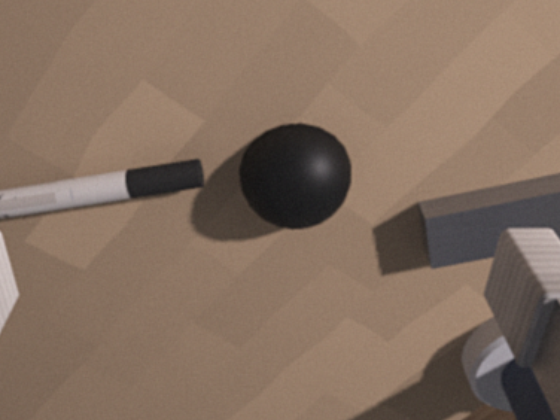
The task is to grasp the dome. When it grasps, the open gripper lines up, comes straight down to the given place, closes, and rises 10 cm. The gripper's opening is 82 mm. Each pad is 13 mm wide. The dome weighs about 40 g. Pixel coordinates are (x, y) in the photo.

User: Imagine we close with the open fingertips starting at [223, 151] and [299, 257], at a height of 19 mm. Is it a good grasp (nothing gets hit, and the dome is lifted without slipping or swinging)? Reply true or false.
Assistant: false
